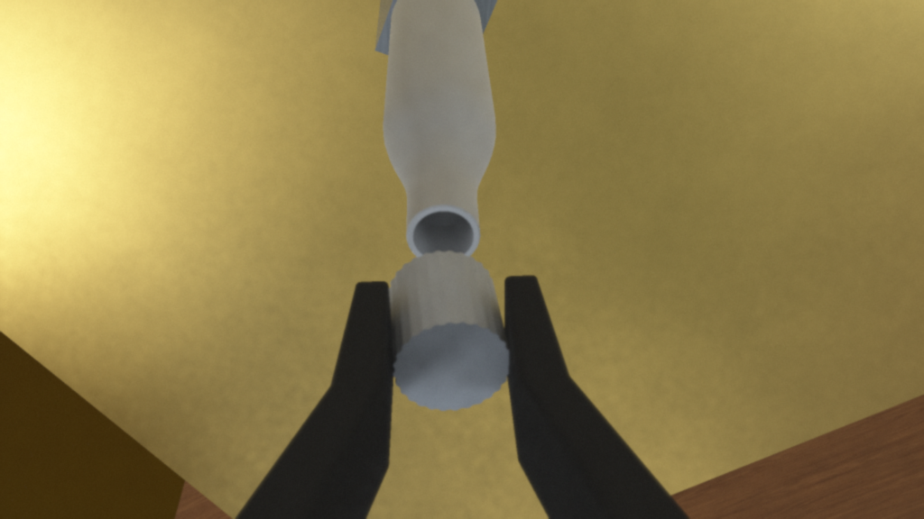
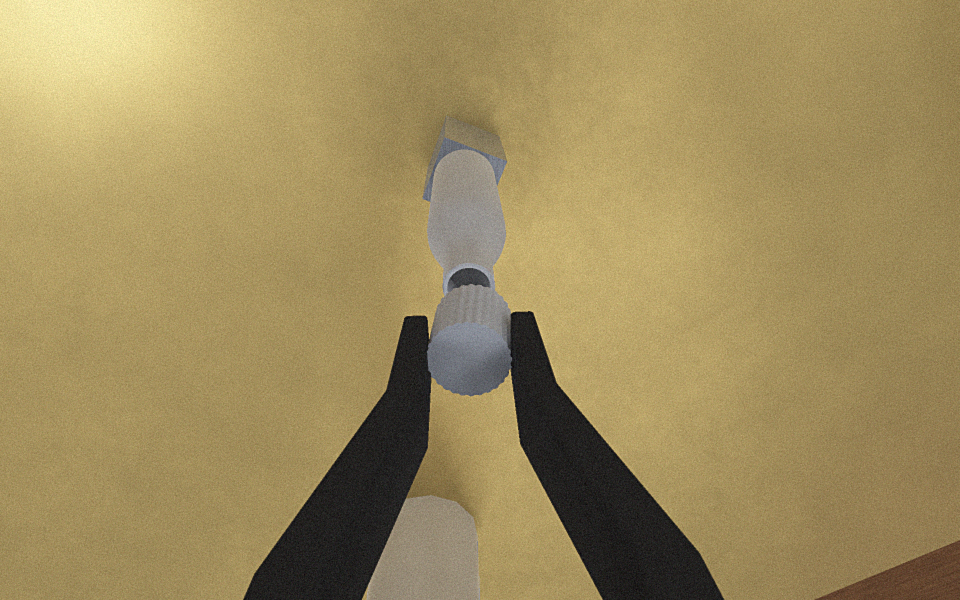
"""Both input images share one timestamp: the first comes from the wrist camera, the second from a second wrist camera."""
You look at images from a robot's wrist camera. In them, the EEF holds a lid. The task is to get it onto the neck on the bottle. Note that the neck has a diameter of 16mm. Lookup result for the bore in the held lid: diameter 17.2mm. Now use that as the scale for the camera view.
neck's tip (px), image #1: [443, 236]
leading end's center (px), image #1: [441, 294]
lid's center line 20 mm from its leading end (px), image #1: [451, 362]
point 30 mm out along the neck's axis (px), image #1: [446, 326]
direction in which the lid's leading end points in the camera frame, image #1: [-0.11, -0.58, 0.81]
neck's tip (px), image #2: [468, 287]
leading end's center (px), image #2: [473, 319]
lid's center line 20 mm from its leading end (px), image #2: [469, 356]
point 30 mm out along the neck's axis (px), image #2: [471, 335]
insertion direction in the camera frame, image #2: [-0.03, -0.43, 0.90]
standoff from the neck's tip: 20.4 mm
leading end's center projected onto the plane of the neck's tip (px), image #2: [471, 288]
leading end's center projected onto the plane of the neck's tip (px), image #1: [439, 236]
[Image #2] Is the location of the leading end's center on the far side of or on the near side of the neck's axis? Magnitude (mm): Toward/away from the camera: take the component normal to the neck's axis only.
far side, 0.2 mm
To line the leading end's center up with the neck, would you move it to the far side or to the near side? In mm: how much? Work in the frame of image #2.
near side, 0.2 mm
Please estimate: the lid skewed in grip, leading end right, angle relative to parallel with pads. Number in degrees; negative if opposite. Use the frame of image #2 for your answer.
4
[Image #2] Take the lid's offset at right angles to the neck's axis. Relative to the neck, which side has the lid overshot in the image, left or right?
Right
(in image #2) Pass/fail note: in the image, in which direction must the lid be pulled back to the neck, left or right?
Left
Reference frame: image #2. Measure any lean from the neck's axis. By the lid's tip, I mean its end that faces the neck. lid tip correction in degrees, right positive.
-4
